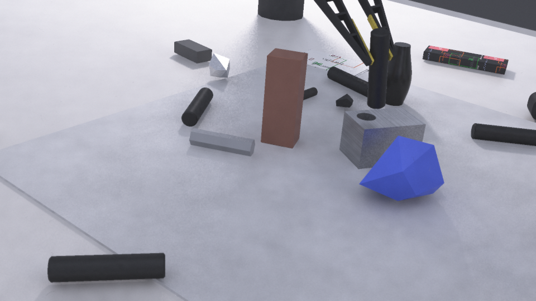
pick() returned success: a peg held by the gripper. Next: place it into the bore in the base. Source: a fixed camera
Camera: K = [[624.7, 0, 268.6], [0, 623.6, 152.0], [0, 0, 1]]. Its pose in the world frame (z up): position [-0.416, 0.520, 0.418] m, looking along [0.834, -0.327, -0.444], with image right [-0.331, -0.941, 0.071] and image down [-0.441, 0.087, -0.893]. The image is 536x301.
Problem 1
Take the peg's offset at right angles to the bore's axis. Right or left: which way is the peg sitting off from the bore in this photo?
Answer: right
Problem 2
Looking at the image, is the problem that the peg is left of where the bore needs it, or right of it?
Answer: It's right of it.
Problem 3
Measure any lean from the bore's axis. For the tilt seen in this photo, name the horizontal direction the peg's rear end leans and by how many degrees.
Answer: Left, 5°
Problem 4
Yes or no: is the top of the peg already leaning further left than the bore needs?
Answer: yes
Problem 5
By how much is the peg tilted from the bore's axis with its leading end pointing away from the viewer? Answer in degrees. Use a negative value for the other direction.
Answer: 9
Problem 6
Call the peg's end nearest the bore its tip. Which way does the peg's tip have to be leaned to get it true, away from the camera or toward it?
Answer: Toward
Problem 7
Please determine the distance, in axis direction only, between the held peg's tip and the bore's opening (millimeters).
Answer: 11
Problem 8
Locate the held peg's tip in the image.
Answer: (376, 105)
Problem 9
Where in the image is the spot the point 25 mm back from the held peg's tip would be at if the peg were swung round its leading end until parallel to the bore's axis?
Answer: (381, 74)
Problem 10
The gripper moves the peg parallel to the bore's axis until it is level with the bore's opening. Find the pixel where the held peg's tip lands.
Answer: (374, 118)
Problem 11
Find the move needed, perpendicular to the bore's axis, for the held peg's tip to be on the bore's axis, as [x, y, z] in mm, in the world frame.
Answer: [3.6, 5.0, 0.0]
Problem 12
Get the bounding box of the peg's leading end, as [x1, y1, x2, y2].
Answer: [368, 101, 384, 109]
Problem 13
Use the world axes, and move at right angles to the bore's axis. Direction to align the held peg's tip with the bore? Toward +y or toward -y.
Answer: +y
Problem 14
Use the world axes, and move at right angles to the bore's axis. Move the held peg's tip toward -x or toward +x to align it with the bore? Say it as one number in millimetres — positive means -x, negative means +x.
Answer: -4
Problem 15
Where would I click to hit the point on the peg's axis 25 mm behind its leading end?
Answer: (377, 76)
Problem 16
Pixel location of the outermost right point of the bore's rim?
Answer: (376, 118)
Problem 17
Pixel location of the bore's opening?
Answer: (366, 116)
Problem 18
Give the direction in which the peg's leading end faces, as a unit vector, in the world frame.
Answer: [0.09, -0.16, -0.98]
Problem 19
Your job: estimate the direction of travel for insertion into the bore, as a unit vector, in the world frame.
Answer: [0.00, 0.00, -1.00]
